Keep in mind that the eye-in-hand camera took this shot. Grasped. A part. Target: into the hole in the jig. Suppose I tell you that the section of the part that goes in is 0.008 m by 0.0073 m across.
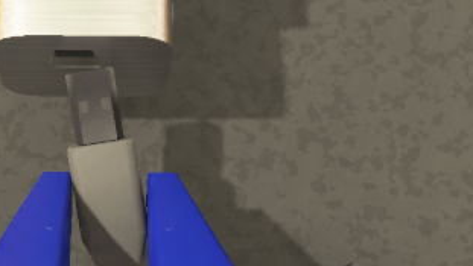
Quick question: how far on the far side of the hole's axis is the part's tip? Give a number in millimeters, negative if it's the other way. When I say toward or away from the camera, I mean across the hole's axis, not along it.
0.3
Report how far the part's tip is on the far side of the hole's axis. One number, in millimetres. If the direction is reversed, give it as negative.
0.3
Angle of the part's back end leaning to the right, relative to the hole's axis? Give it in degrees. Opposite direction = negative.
10
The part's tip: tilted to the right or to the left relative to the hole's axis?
left
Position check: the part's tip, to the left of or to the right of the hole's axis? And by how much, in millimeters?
2.5 mm right
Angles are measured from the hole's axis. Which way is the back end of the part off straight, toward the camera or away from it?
Away from the camera, by 20°.
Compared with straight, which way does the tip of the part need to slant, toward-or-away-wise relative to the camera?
Away from the camera
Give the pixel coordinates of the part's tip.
(89,70)
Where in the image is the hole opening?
(74,59)
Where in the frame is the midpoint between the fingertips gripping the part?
(109,185)
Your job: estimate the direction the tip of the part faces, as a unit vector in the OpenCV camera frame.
[-0.16, -0.98, -0.10]
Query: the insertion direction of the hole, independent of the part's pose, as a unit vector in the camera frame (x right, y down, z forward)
[0.01, -0.97, 0.24]
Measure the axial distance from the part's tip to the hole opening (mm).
1.9
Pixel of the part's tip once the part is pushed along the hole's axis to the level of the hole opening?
(89,60)
